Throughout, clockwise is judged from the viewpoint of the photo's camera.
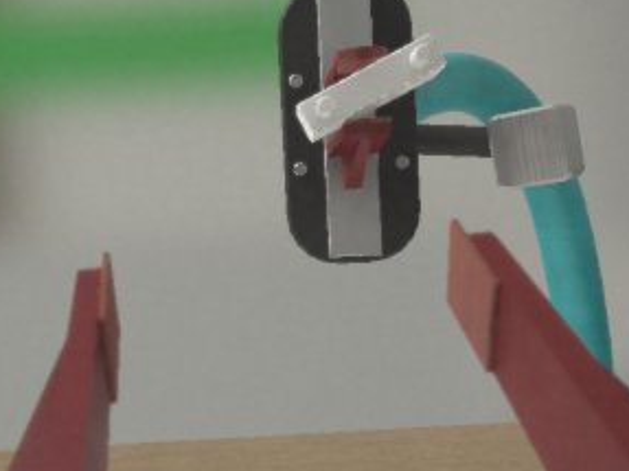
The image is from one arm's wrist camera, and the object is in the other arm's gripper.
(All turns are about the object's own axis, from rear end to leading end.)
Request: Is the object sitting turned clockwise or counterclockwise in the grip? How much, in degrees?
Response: 25 deg counterclockwise
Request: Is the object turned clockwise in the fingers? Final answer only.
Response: No
